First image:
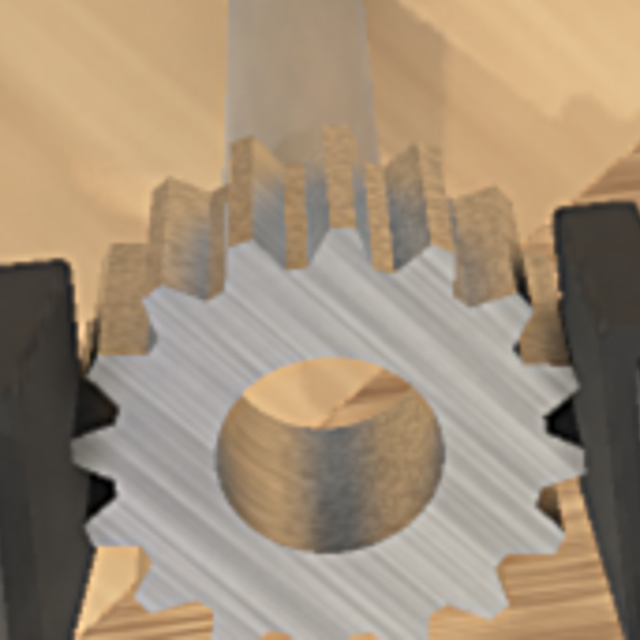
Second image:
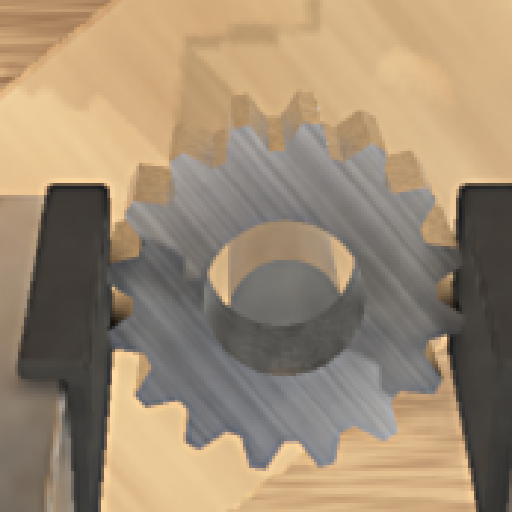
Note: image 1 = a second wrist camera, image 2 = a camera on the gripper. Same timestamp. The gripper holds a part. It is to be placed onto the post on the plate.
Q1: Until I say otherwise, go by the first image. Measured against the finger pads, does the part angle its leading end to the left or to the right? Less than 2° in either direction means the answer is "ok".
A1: ok
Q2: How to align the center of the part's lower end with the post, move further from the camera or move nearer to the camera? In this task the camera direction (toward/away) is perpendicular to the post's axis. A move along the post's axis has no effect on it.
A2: Nearer
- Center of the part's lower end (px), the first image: x=324, y=337
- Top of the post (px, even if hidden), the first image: x=305, y=255
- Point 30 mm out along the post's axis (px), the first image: x=317, y=553
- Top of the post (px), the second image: x=286, y=316
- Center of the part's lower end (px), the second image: x=280, y=253
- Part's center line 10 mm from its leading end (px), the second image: x=283, y=287
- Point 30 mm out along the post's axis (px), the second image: x=298, y=441
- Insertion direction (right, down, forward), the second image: [0.00, -0.14, 0.99]
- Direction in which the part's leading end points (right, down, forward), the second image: [0.00, -0.14, 0.99]
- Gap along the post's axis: 0.3 mm
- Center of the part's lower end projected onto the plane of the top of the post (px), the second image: x=279, y=253
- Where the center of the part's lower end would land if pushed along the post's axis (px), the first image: x=324, y=335
